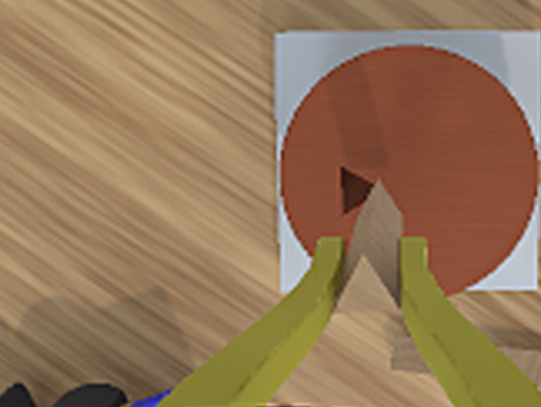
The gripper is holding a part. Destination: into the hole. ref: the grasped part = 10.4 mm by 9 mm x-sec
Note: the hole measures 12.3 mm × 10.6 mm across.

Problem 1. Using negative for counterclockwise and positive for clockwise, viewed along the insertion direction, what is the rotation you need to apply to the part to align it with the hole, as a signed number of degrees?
-28°

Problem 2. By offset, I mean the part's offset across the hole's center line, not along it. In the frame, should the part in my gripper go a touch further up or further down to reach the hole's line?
up

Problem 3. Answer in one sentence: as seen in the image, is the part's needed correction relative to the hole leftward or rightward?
Its needed correction is leftward.

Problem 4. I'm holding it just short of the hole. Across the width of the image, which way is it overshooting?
To the right.

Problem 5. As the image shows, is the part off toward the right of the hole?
Yes
